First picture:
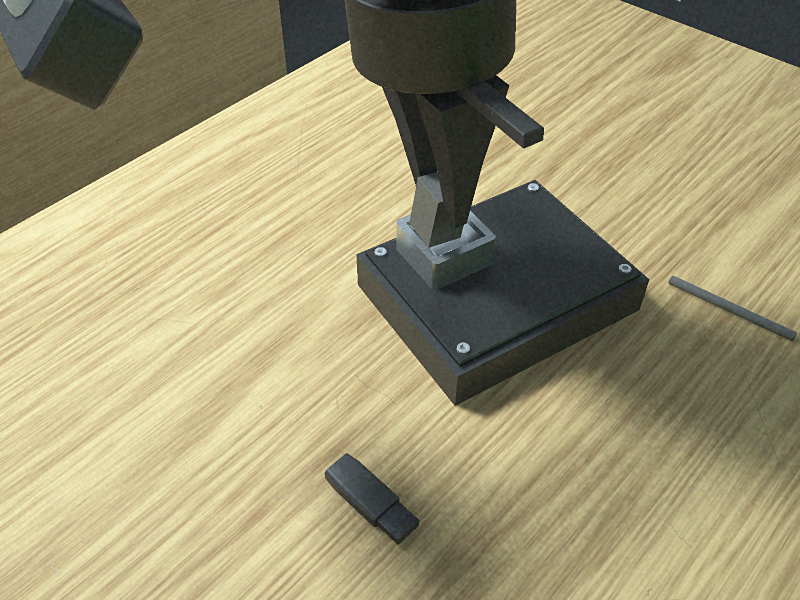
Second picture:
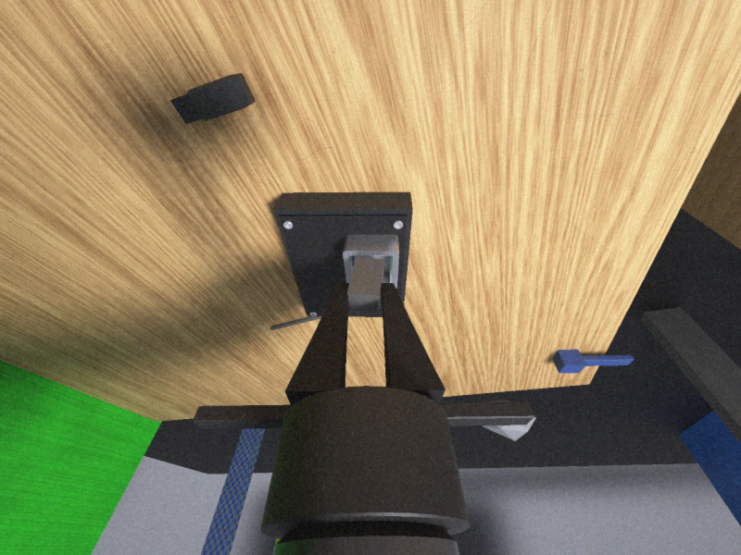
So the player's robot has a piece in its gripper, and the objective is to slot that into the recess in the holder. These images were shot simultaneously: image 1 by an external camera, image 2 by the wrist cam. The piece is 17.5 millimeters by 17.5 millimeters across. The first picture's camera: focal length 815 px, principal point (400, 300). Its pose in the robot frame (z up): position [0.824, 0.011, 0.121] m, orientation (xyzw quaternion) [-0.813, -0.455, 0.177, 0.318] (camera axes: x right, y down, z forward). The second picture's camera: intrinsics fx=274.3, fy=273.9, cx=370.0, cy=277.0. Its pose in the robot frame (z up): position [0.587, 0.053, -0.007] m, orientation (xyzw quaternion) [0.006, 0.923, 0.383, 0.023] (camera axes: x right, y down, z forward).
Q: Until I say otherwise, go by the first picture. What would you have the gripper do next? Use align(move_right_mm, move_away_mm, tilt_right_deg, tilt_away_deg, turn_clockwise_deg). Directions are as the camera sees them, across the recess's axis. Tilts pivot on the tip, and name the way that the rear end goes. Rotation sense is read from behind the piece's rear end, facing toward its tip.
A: align(4.9, 4.4, -7, 1, -2)
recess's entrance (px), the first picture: (445, 229)
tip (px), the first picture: (434, 230)
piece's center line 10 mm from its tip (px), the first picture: (438, 214)
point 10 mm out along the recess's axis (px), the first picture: (446, 213)
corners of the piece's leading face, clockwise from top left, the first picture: (409, 222), (441, 213), (460, 237), (428, 248)
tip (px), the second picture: (369, 267)
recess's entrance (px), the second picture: (371, 271)
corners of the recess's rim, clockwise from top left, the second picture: (351, 257), (390, 257), (389, 284), (354, 284)
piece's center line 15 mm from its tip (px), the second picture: (366, 285)
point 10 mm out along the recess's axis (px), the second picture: (370, 282)
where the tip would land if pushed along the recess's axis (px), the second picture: (370, 264)
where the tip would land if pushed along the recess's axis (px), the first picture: (434, 235)
